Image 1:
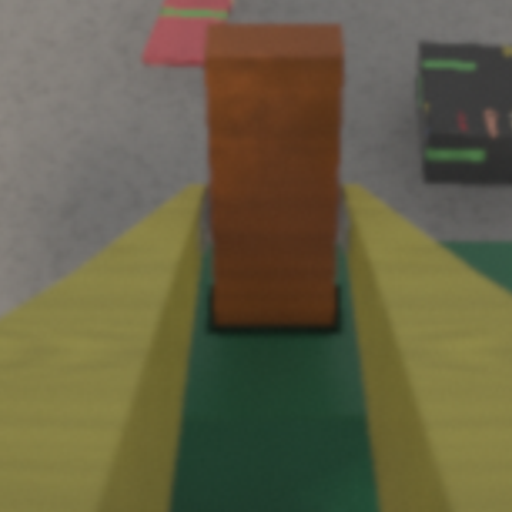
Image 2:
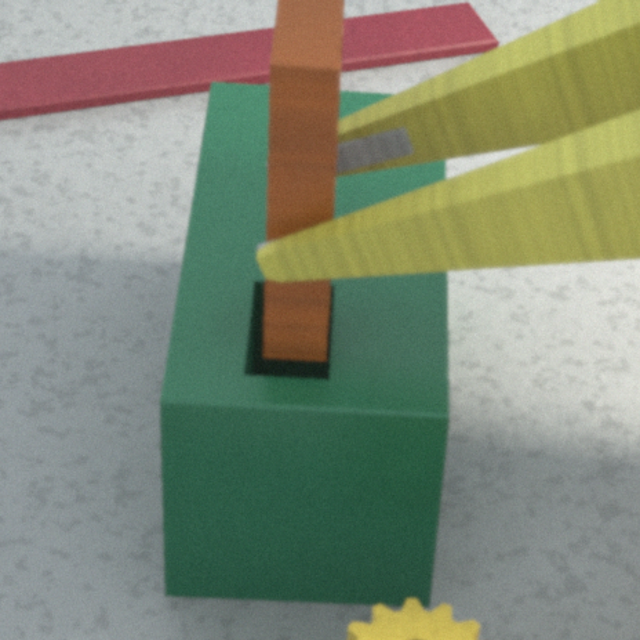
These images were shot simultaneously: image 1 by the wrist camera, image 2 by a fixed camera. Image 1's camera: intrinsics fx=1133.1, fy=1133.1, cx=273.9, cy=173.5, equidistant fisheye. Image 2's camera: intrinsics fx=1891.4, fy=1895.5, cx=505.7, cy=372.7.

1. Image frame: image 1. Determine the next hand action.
It's lined up and straight, so push it straight in.

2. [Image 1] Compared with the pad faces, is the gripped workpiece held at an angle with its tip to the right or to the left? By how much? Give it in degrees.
0°
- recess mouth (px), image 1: (274, 309)
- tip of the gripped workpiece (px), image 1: (274, 304)
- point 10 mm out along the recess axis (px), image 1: (274, 262)
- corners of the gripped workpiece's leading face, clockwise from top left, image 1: (217, 285), (331, 285), (333, 323), (215, 323)
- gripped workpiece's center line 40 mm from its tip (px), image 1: (274, 91)
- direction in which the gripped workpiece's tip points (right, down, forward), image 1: [0.00, 0.80, 0.60]
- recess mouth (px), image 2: (290, 328)
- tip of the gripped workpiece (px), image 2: (298, 318)
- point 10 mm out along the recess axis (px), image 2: (292, 275)
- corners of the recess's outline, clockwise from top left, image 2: (254, 280), (334, 285), (329, 379), (243, 375)
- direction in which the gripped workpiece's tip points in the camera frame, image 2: [-0.10, 0.75, 0.65]
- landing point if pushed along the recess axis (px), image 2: (297, 329)
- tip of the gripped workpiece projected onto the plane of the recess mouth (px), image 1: (274, 313)

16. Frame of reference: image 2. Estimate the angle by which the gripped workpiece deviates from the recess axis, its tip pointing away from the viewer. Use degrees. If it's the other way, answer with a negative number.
0

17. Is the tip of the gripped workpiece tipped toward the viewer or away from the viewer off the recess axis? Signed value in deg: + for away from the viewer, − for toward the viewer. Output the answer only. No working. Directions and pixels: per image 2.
0

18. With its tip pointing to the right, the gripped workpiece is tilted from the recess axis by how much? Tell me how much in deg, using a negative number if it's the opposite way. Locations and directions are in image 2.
0
